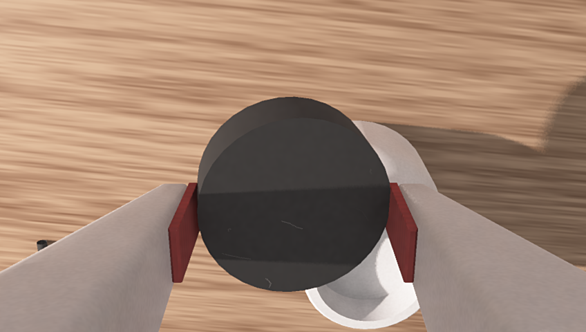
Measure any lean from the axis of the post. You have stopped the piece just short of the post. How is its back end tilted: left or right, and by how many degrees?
Right, 8°
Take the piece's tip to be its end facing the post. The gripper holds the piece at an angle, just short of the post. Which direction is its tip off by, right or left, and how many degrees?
Left, 8 degrees
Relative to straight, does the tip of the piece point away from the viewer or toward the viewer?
toward
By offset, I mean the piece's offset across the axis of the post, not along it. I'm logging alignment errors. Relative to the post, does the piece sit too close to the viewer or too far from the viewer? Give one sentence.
It sits too close to the viewer.
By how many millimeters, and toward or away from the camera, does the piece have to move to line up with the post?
32.0 mm away from the camera.
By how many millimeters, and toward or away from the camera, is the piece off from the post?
32.0 mm toward the camera.
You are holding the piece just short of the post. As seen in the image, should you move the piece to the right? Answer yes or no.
Yes
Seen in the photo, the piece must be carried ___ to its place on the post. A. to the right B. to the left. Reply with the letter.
A
